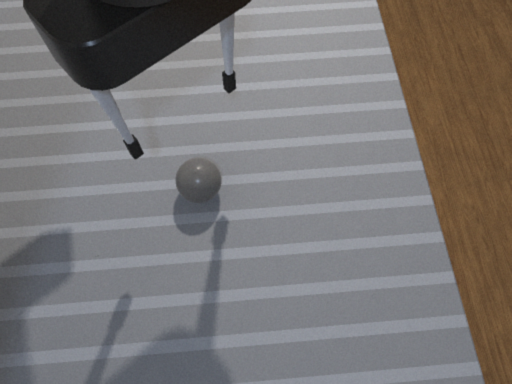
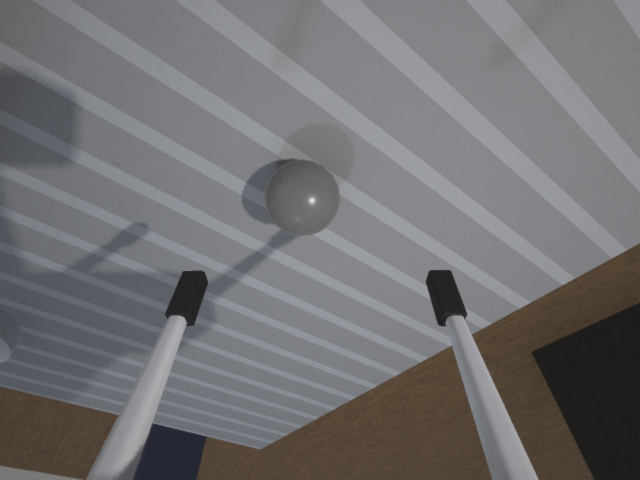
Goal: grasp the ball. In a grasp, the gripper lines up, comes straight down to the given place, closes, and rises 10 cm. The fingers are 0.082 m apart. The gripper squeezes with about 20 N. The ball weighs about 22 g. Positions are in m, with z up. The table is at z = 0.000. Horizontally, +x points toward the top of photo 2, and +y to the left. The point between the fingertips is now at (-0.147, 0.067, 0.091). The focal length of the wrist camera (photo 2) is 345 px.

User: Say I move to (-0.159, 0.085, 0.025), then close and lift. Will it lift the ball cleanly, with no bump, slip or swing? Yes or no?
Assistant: Yes

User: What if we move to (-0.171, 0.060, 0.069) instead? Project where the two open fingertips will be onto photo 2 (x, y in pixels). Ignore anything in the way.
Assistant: (246, 277) and (422, 276)

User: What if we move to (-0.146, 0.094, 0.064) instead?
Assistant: (160, 226) and (350, 225)
